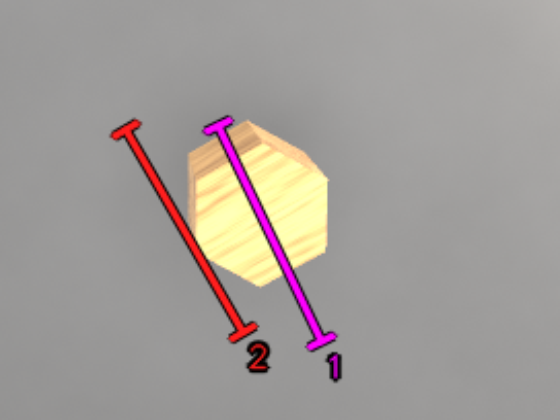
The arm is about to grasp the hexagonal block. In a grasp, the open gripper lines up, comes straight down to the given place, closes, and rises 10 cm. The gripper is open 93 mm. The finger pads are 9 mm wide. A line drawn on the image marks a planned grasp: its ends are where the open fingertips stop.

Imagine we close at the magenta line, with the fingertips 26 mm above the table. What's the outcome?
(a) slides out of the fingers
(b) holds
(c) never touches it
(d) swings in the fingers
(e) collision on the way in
b
